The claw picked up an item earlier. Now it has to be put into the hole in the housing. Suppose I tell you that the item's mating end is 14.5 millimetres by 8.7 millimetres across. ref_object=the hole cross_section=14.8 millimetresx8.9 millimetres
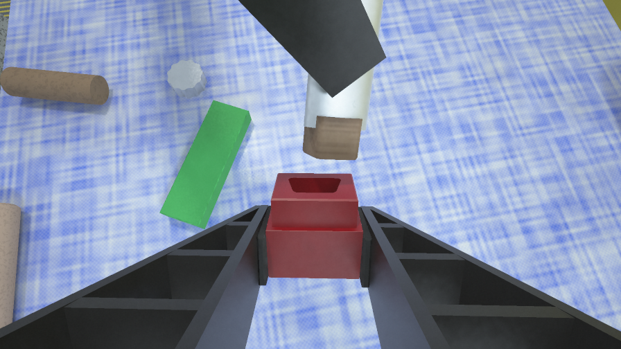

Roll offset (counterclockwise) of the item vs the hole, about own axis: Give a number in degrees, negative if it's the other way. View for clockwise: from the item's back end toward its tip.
15
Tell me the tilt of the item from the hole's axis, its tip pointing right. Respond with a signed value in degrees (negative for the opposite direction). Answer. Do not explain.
-5
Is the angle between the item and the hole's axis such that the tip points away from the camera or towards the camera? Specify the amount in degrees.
Towards, 10°
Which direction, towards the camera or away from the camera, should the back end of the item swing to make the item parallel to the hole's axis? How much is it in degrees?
Towards, 10°
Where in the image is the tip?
[332, 156]
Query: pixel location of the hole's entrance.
[314, 185]
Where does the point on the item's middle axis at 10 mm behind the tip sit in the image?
[336, 117]
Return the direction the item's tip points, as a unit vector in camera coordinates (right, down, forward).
[-0.09, 0.96, 0.26]
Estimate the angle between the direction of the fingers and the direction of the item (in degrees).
43°
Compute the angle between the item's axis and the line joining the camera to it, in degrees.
78°
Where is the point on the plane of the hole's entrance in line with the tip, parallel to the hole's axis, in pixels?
[331, 185]
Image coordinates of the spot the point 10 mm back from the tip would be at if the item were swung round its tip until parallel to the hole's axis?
[333, 118]
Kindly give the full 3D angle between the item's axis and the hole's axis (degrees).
11°
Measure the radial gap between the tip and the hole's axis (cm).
0.45 cm
